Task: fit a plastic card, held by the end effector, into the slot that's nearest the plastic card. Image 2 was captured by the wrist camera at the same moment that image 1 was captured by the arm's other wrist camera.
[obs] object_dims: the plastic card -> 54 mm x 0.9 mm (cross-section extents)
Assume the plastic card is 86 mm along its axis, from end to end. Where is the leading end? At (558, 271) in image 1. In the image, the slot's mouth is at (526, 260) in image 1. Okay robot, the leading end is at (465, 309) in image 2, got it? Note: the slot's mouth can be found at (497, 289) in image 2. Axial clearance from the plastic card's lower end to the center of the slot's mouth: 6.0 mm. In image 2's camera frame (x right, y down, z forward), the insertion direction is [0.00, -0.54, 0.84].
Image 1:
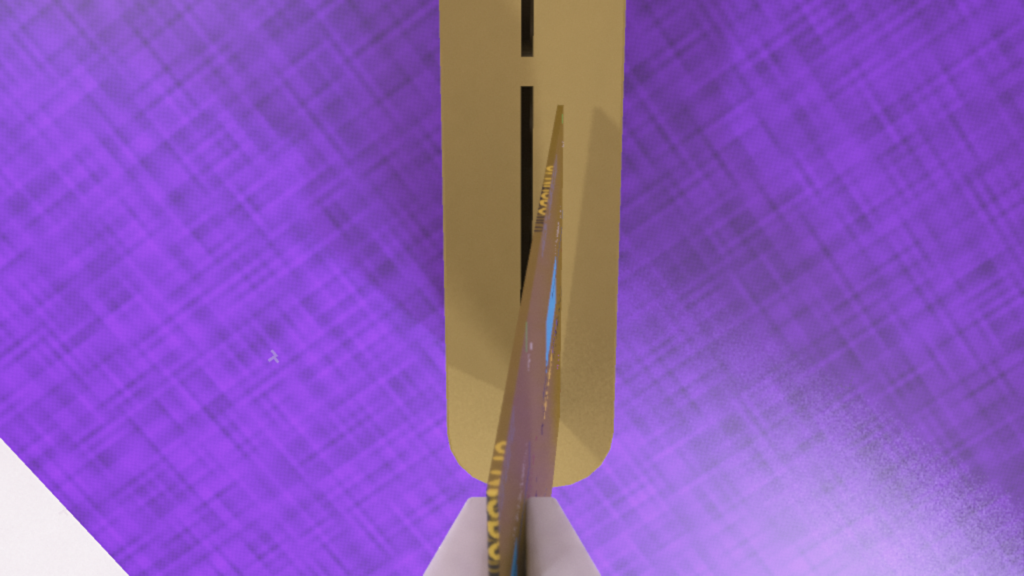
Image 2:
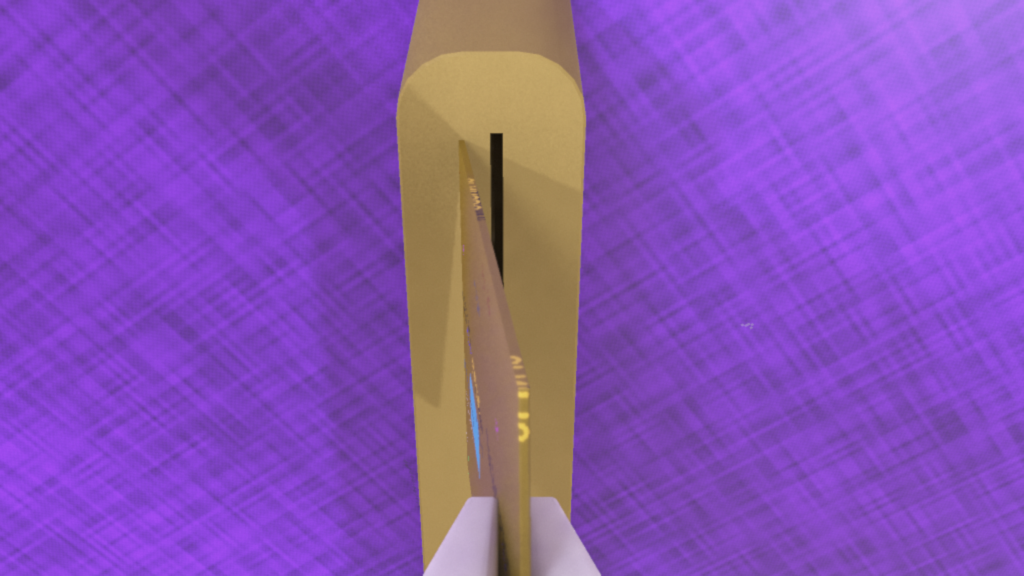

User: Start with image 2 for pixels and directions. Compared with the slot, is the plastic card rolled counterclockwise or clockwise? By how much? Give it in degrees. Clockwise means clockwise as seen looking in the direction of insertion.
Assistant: 0.0 degrees
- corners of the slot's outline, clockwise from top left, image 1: (520, 88), (533, 88), (531, 417), (519, 417)
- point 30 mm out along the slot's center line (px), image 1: (529, 319)
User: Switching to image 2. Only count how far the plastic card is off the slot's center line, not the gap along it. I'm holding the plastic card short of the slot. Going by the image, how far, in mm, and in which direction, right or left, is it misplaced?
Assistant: 4.9 mm, left
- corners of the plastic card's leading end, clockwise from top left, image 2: (458, 149), (464, 148), (472, 454), (467, 454)
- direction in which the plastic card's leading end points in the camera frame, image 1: [0.10, -0.48, 0.87]
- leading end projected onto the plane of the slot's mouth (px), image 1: (557, 261)
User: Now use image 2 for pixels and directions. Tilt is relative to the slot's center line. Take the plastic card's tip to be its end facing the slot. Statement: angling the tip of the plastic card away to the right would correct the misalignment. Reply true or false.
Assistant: true
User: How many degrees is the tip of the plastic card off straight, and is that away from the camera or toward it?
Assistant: 12.8°, away from the camera
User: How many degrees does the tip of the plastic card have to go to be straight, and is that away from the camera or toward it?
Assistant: 12.8°, toward the camera
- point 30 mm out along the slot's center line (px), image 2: (495, 407)
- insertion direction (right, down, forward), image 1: [0.00, -0.29, 0.96]
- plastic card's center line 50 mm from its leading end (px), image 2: (491, 467)
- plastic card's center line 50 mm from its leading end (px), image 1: (531, 475)
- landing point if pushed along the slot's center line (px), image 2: (467, 288)
